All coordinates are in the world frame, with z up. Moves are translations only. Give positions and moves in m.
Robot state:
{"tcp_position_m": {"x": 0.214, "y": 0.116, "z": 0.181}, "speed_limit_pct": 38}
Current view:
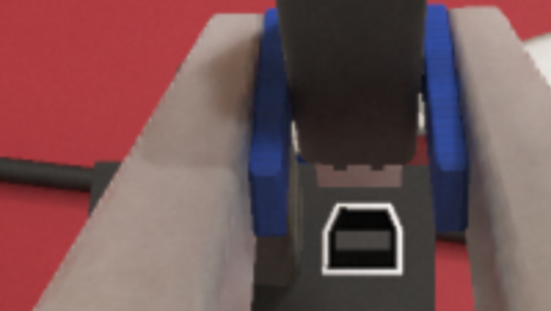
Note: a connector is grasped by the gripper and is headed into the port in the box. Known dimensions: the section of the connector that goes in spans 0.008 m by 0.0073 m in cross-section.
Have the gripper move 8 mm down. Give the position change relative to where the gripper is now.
{"x": 0.000, "y": 0.000, "z": -0.008}
